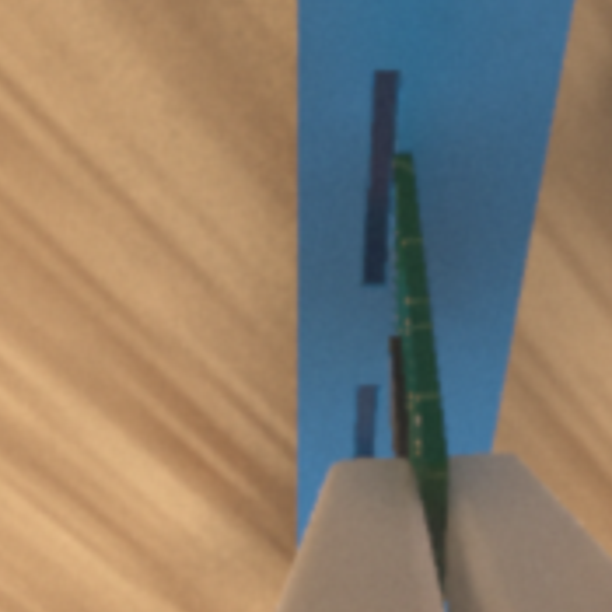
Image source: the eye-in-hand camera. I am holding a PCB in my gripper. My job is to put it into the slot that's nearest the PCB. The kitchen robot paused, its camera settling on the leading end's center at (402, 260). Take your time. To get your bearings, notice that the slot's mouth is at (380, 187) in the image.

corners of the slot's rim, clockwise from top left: (374, 71), (400, 71), (385, 287), (363, 286)
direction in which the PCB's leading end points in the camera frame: [-0.02, -0.70, 0.71]
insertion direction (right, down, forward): [0.03, -0.75, 0.66]
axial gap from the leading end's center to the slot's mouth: 0.0010 m
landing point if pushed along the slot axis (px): (402, 252)
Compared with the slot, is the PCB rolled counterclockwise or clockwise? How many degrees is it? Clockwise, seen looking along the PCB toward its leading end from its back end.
3° counterclockwise
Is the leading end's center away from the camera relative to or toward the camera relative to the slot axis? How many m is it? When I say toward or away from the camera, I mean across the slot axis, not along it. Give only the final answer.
0.0078 m away
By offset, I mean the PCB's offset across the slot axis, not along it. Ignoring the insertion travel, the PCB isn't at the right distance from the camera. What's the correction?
Bring it closer to the camera.
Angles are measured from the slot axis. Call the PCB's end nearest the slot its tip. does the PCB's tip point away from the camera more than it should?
yes
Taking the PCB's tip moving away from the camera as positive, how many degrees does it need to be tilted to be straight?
-4°
